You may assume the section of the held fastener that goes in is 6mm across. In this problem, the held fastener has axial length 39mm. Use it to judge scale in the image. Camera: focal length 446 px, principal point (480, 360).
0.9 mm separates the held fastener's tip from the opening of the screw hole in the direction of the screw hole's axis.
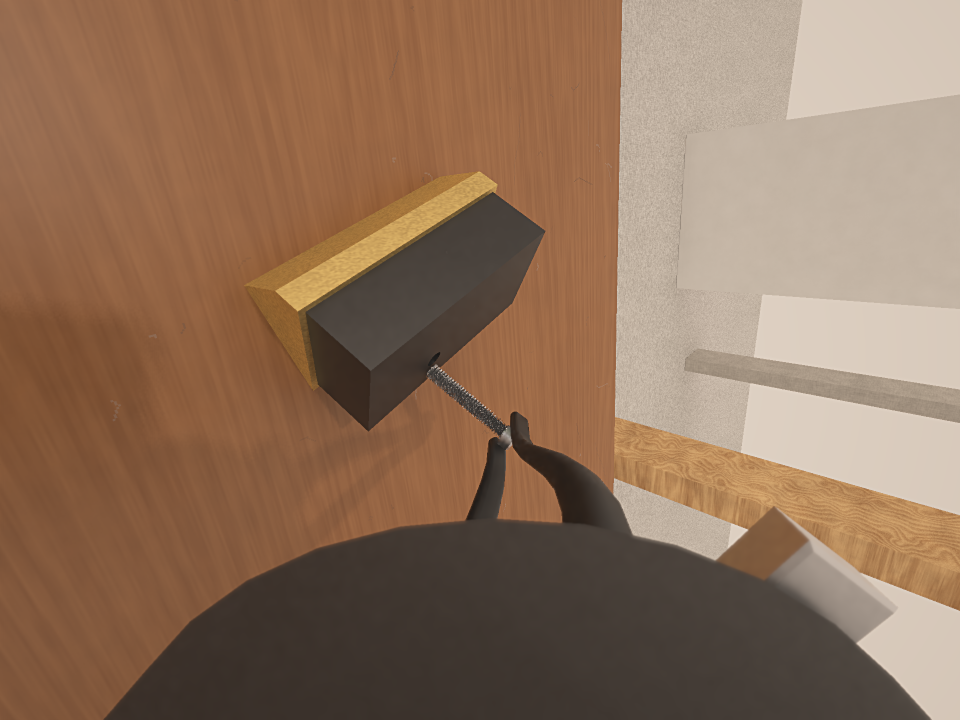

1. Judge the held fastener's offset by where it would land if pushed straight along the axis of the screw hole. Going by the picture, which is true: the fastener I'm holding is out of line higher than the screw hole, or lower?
lower

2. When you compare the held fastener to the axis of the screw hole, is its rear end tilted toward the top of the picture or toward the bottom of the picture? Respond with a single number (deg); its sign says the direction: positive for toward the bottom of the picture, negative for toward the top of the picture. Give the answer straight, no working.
-1

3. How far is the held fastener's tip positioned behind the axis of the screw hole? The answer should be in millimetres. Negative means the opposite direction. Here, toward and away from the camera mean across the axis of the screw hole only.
3.8

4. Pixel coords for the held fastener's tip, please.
(431, 370)

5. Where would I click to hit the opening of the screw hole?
(434, 359)

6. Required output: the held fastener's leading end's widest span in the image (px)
16 px

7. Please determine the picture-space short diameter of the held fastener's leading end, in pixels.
4 px

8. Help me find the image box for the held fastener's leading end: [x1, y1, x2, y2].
[425, 364, 436, 376]

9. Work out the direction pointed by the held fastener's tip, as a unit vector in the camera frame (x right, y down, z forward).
[-0.76, -0.62, 0.16]

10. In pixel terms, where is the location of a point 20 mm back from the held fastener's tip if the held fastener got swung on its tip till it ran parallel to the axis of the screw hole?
(472, 406)

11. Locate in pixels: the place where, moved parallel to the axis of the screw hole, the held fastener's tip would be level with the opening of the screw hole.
(429, 368)

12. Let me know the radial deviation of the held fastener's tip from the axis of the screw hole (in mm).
5.4 mm

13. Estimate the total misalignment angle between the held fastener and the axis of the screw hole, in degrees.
1°
